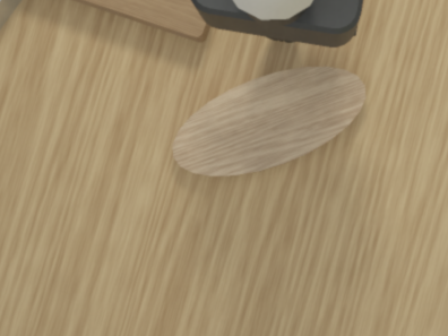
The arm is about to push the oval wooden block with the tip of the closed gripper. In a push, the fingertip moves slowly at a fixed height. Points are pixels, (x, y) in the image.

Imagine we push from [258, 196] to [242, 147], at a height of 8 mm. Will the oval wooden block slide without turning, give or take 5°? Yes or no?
No

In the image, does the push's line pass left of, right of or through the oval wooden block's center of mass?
Left of it

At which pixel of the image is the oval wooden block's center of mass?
[269, 121]

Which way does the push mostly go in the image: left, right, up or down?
up
